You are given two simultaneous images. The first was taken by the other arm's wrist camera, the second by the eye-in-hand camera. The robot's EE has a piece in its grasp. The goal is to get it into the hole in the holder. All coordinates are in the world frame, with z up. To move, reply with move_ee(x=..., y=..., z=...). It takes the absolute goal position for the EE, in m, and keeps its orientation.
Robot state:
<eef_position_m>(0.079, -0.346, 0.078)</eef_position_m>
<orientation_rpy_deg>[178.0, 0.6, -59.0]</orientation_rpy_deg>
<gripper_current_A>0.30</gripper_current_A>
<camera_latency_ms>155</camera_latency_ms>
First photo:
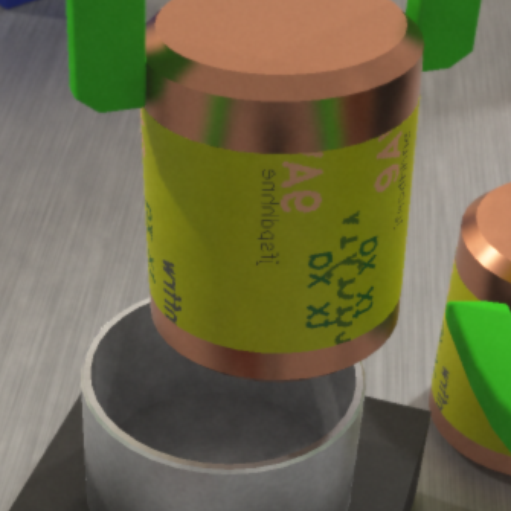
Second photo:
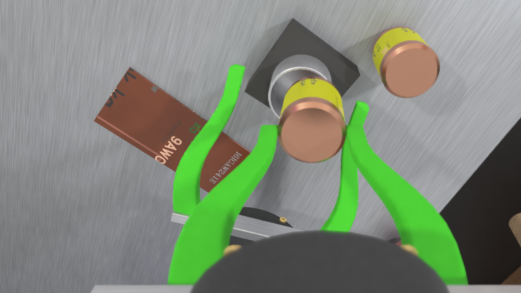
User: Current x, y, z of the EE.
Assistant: (0.079, -0.346, 0.078)
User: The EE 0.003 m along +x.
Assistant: move_ee(x=0.082, y=-0.346, z=0.078)
